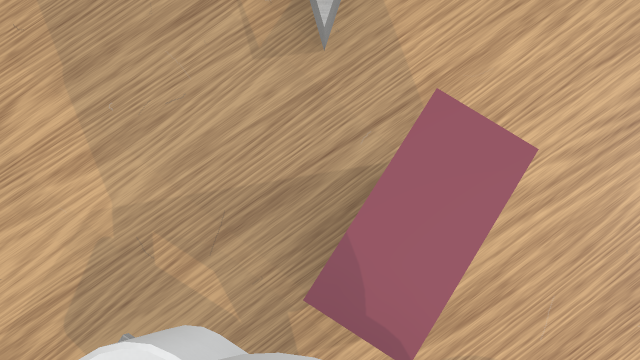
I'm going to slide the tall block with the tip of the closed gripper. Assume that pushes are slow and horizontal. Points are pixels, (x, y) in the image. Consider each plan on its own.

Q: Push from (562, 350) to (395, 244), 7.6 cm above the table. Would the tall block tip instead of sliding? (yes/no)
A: yes

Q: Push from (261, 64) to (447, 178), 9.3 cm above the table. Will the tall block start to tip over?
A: Yes.
